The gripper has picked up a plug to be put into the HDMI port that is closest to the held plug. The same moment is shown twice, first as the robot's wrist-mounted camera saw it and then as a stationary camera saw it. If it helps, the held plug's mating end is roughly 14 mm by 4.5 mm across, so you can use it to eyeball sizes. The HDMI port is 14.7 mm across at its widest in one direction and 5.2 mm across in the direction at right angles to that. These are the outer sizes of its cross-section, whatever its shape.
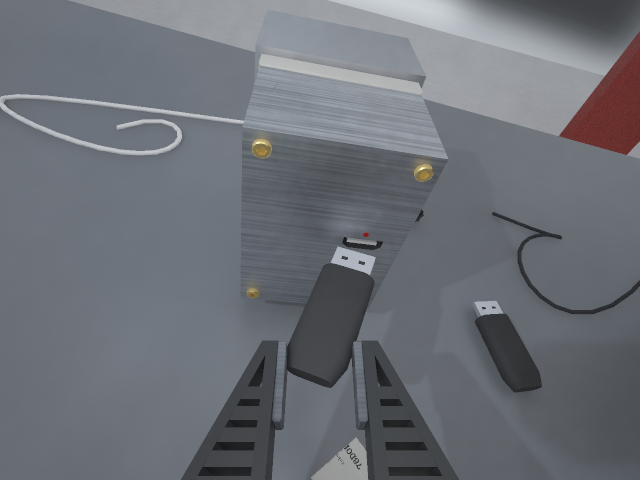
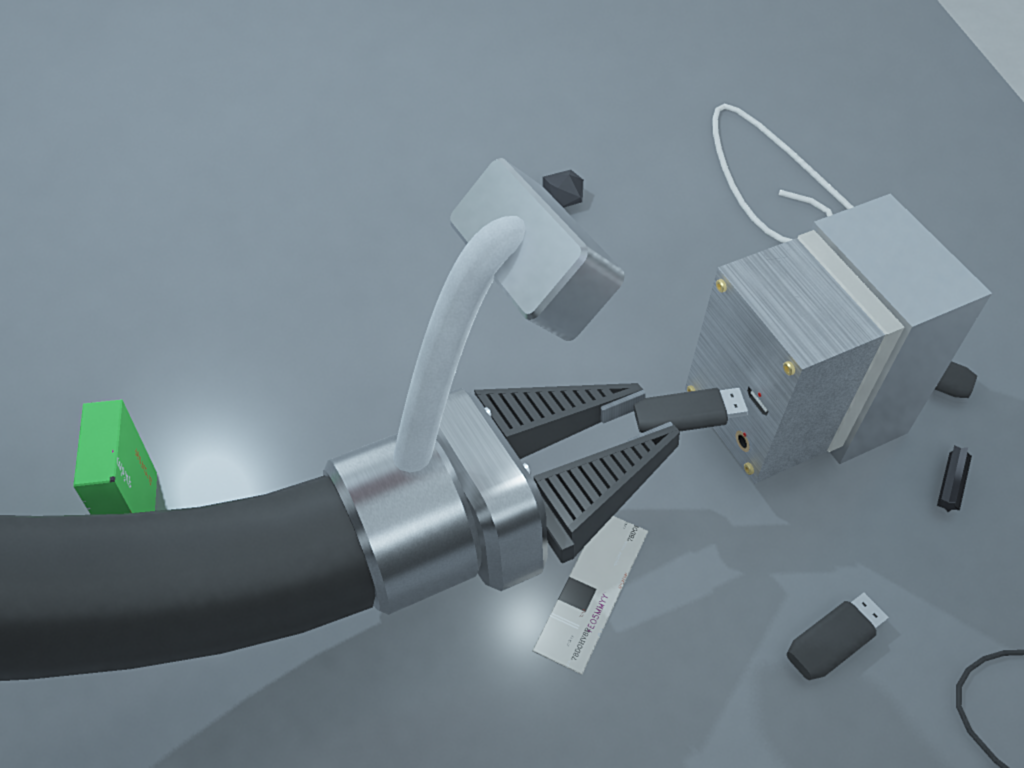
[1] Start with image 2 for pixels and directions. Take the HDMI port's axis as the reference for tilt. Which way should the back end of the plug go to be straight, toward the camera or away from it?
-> Toward the camera, by 14.7°.
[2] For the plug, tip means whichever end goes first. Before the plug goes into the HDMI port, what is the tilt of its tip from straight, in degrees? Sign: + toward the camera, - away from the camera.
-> +14.7°
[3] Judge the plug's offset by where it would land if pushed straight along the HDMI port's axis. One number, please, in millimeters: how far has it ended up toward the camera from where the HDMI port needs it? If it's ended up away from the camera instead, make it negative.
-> -1.5 mm
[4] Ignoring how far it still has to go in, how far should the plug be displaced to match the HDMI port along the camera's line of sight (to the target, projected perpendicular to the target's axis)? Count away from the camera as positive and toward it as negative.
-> -1.5 mm
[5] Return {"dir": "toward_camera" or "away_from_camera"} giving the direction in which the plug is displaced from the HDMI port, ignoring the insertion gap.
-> {"dir": "away_from_camera"}
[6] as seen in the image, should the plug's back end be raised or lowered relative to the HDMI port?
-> it should be lowered.
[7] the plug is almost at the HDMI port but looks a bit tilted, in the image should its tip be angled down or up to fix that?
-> its tip should be angled up.
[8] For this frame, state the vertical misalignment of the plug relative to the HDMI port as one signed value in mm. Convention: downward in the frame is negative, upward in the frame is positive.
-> +1.9 mm
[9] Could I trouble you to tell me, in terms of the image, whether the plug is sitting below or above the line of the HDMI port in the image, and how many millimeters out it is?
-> Above, 1.9 mm
